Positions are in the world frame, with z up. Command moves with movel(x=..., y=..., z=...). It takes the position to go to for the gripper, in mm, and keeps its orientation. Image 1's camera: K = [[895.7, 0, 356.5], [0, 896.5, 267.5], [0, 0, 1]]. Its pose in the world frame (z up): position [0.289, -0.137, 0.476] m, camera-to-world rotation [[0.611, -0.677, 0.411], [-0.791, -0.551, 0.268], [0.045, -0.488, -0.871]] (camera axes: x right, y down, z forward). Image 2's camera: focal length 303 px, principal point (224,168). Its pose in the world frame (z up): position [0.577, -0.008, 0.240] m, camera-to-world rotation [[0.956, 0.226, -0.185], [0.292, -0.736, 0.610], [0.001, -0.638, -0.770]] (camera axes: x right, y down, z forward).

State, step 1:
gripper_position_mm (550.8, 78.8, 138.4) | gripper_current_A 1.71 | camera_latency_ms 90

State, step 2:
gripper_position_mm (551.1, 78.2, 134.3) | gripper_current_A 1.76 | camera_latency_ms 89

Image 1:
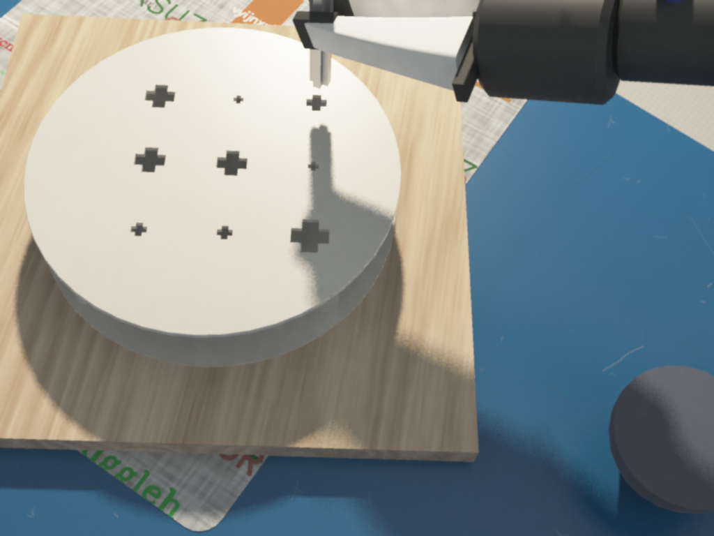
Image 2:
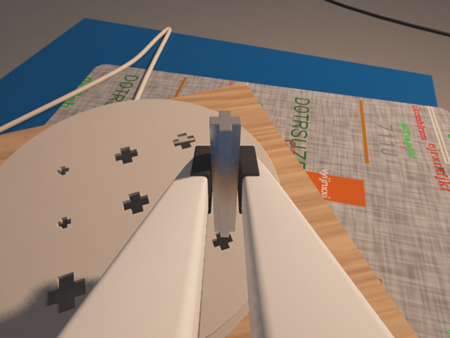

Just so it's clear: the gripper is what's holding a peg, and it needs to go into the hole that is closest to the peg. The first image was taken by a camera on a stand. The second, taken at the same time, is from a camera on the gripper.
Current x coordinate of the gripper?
551.1 mm
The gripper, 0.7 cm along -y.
movel(x=551.1, y=71.2, z=134.3)
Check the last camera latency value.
89 ms
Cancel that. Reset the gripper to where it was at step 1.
movel(x=550.8, y=78.8, z=138.4)
